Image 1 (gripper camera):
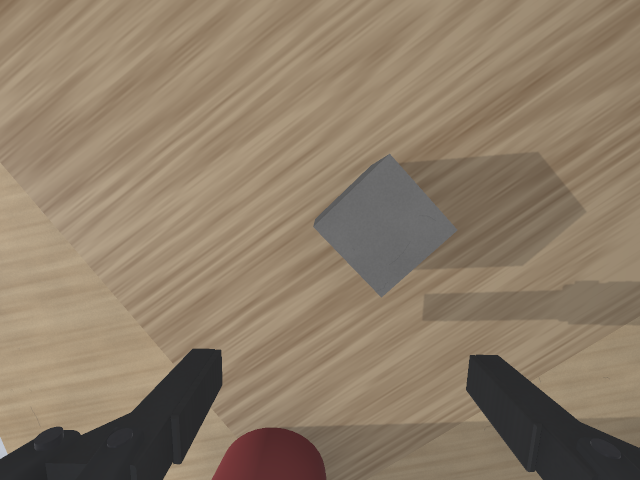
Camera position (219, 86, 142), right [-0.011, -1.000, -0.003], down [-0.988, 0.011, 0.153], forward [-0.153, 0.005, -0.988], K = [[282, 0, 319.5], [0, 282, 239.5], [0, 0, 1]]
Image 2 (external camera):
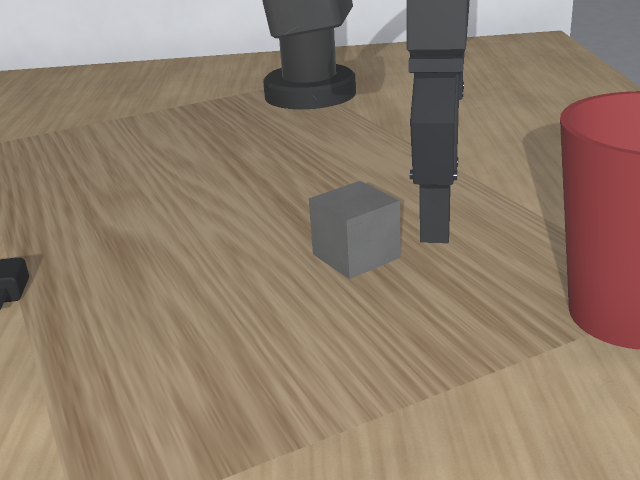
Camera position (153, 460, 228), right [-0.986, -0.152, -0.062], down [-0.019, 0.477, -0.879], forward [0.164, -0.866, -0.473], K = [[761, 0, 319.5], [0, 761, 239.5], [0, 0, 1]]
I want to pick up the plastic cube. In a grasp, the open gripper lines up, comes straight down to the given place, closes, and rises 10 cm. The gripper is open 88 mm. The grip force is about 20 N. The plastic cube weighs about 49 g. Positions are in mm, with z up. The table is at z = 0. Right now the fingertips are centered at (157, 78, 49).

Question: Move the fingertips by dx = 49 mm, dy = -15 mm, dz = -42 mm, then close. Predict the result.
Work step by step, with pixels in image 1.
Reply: Open fingertips: (277, 219) and (460, 223)
Their height above the table: 7 mm
Way in: clear.
The fingers overlap it by 31 mm from their tips.
Width at the pads: 52 mm
Once gripped, the pads press on it head-on.
Weight: about 49 g
Center of mass: (375, 223), 0 mm horizontally from the middle of where it's gripped
The pads can hold that.
Answer: It's held firmly, and lifts cleanly.
